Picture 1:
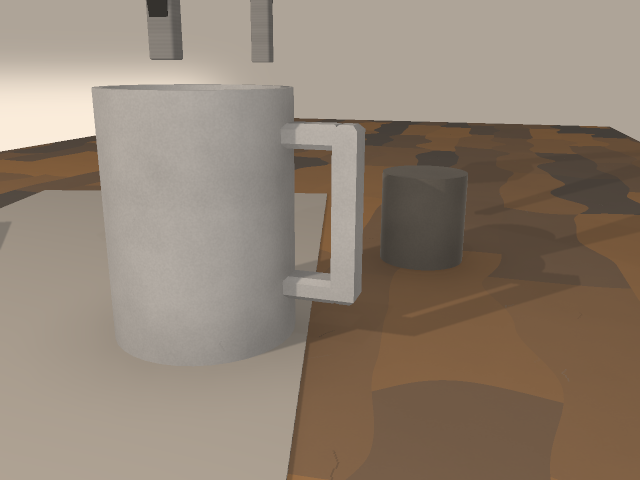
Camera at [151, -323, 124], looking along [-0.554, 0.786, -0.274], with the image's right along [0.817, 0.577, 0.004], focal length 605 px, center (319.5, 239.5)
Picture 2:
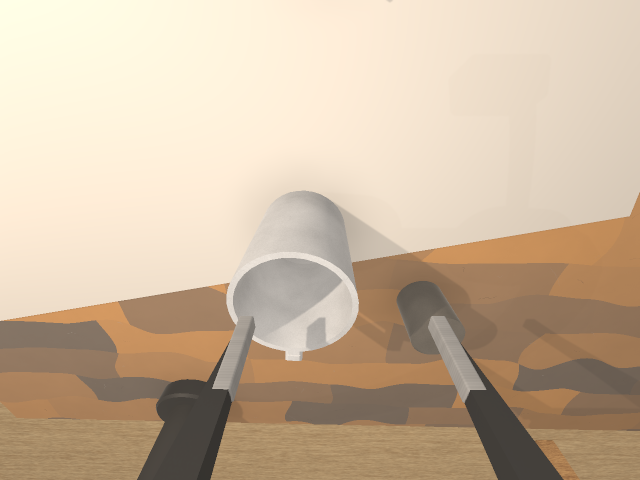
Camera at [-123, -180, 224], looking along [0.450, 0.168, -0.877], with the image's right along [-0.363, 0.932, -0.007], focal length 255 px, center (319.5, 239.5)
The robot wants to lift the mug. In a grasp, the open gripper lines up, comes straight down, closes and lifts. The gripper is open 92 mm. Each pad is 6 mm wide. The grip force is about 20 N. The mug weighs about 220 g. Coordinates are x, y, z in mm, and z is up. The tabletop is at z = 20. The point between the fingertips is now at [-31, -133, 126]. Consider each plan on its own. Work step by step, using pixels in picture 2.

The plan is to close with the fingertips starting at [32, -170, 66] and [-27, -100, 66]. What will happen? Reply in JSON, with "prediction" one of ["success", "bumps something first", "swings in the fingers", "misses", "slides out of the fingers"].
Open fingertips: [265, 306] and [374, 277]
Their height above the table: 46 mm
Way in: clear.
The fingers overlap it by 51 mm from their tips.
Width at the pads: 11 mm
Once gripped, the pads press on it head-on.
Weight: about 220 g
Center of mass: [300, 262], 28 mm horizontally from the middle of where it's gripped
The pads can hold that.
Answer: {"prediction": "success"}

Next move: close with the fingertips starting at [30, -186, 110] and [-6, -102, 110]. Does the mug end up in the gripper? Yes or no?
Open fingertips: [228, 344] and [368, 342]
Their height above the table: 90 mm
Way in: clear.
The fingers overlap it by 6 mm from their tips.
They meet a corner or a slope.
That's too steep for friction to hold.
Answer: No

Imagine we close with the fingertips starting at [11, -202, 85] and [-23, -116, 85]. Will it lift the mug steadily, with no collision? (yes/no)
Open fingertips: [223, 291] and [355, 291]
Their height above the table: 65 mm
Way in: clear.
The fingers overlap it by 32 mm from their tips.
Width at the pads: 68 mm
Once gripped, the pads press on it about 20° from head-on.
Weight: about 220 g
Center of mass: [300, 262], 9 mm horizontally from the middle of where it's gripped
The pads can hold that.
Answer: yes

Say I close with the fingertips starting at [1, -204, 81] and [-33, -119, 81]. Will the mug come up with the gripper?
Open fingertips: [224, 276] and [357, 276]
Their height above the table: 61 mm
Way in: clear.
The fingers overlap it by 35 mm from their tips.
Width at the pads: 72 mm
Once gripped, the pads press on it head-on.
Weight: about 220 g
Center of mass: [300, 262], 4 mm horizontally from the middle of where it's gripped
The pads can hold that.
Answer: Yes.

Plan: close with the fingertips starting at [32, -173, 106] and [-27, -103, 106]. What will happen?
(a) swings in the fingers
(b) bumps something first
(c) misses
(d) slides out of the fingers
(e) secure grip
Open fingertips: [249, 346] and [381, 314]
Their height above the table: 86 mm
Way in: clear.
The fingers overlap it by 11 mm from their tips.
They meet a corner or a slope.
That's too steep for friction to hold.
Answer: d

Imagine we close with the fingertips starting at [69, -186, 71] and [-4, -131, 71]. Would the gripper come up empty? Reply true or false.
Open fingertips: [234, 335] and [325, 291]
Their height above the table: 51 mm
Way in: a finger hits the mug at [335, 334].
Answer: true

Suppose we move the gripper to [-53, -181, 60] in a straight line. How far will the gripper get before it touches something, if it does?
Path of the gripper's tip: [341, 321] to [283, 208]
Height above the table: 106 mm to 40 mm
After 13 mm, a finger hits the mug at [232, 295].
Answer: About 13 mm

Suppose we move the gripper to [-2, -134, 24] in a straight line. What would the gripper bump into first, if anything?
Path of the gripper's tip: [341, 321] to [320, 258]
Height above the table: 106 mm to 4 mm
After 27 mm, a finger hits the mug at [240, 322].
Answer: The mug
